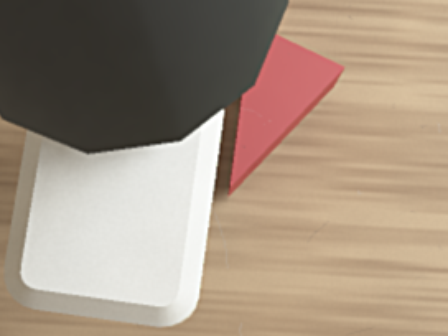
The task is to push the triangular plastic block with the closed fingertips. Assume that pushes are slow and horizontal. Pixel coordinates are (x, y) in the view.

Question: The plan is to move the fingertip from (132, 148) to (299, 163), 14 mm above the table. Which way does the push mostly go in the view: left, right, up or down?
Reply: right

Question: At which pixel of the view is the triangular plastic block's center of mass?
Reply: (273, 100)

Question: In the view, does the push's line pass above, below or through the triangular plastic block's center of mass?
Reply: Below it

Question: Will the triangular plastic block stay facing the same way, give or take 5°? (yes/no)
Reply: no
